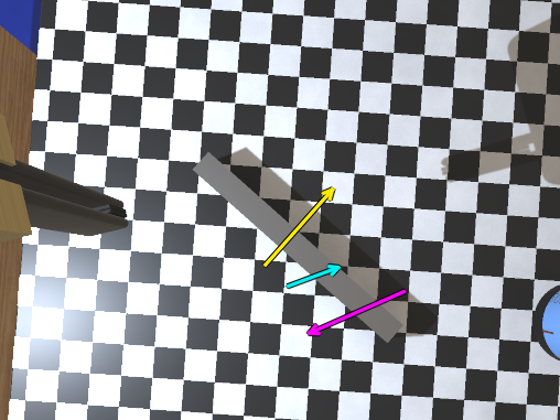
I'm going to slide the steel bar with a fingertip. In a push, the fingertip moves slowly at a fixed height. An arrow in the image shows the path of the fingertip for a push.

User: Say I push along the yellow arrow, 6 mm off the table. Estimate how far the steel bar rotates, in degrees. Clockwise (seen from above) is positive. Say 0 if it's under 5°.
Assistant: 37
